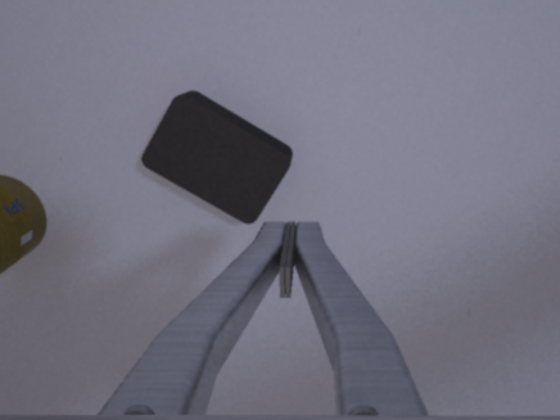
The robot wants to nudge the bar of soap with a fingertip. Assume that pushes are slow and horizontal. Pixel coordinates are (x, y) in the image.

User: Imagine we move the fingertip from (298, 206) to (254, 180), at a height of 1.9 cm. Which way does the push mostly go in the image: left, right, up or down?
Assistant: left

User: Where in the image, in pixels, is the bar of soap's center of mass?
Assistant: (220, 156)

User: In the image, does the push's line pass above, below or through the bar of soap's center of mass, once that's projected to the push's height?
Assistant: Through it

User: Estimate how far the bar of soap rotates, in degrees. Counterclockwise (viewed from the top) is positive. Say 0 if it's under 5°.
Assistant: 0
